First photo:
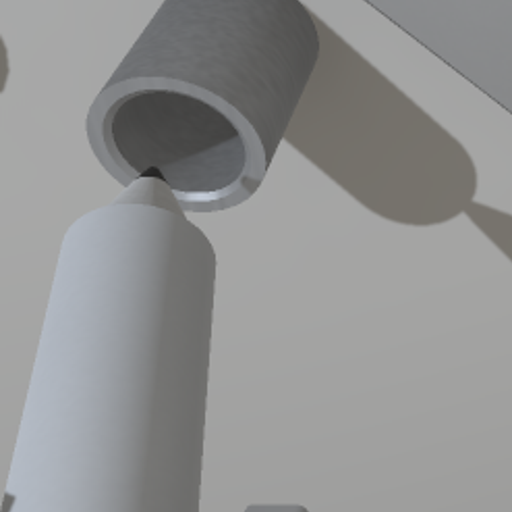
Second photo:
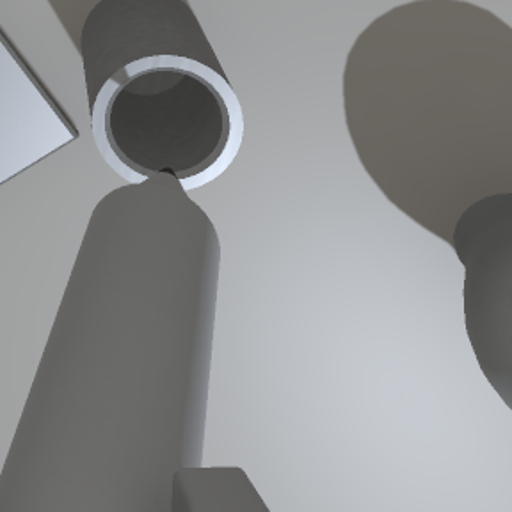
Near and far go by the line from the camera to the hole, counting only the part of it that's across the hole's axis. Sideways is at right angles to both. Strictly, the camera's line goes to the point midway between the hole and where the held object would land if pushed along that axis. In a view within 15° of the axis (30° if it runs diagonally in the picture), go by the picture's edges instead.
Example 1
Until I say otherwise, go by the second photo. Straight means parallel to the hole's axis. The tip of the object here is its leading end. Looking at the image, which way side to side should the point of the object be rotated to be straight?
Left
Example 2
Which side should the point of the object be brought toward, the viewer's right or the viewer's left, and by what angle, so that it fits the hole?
The viewer's left, 11.1°
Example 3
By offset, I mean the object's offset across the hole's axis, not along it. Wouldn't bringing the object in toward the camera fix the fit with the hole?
Yes
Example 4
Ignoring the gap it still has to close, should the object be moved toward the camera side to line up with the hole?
Yes
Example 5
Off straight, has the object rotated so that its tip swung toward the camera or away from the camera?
Away from the camera
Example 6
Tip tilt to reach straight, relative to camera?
4.2° toward the camera.
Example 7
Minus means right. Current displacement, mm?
1 mm
